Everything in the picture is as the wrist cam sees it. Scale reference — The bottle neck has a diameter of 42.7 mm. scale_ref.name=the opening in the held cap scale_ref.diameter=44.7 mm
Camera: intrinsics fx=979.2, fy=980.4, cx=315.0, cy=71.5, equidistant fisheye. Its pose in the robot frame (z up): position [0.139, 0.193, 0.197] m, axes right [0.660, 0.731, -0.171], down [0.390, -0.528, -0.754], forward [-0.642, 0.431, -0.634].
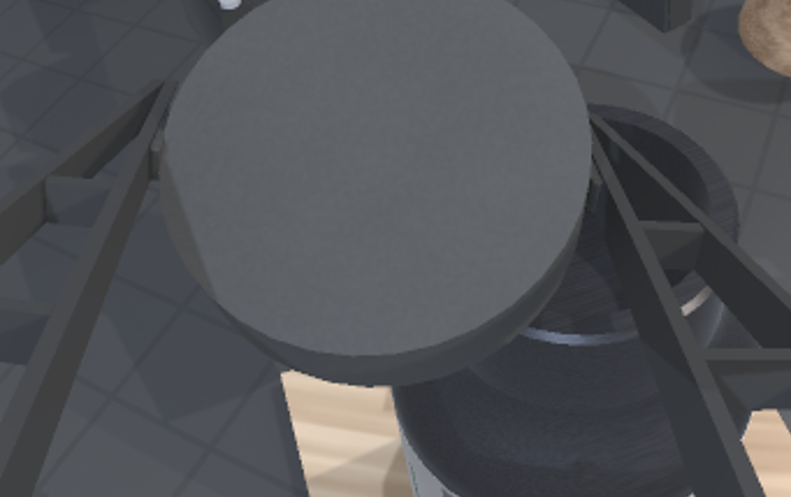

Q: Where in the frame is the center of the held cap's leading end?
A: (382, 193)

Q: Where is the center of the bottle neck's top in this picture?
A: (583, 207)

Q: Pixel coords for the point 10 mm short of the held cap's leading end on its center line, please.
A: (373, 155)

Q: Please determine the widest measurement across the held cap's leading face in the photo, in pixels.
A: 395 px

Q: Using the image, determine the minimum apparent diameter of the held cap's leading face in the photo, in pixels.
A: 353 px

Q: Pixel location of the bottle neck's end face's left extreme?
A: (432, 219)

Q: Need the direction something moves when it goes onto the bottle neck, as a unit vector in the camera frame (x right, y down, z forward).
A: [0.17, 0.75, 0.63]

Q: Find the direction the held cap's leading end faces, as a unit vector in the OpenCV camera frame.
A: [0.17, 0.54, 0.83]

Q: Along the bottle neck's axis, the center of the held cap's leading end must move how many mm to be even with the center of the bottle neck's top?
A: 12 mm

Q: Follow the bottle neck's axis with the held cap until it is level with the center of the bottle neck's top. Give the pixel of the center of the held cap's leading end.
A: (393, 253)

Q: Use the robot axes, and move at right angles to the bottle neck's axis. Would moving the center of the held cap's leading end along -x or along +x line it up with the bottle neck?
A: +x

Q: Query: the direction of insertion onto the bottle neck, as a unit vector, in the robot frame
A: [0.00, 0.00, -1.00]

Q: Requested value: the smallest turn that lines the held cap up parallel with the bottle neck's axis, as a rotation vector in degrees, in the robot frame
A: [-11, -12, 0]

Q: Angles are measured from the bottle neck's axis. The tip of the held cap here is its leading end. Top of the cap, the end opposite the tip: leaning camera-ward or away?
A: Camera-ward

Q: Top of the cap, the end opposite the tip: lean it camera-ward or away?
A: Away

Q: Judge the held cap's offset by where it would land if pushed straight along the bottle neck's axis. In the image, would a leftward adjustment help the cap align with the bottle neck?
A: No

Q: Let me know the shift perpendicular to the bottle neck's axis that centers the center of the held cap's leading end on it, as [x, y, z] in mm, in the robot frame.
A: [14.7, 21.6, 0.0]

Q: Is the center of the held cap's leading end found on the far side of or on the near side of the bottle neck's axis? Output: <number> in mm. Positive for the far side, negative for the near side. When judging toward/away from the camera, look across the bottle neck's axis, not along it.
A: -5

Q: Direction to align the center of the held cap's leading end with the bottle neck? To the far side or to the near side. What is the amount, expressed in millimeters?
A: Far side, 5 mm
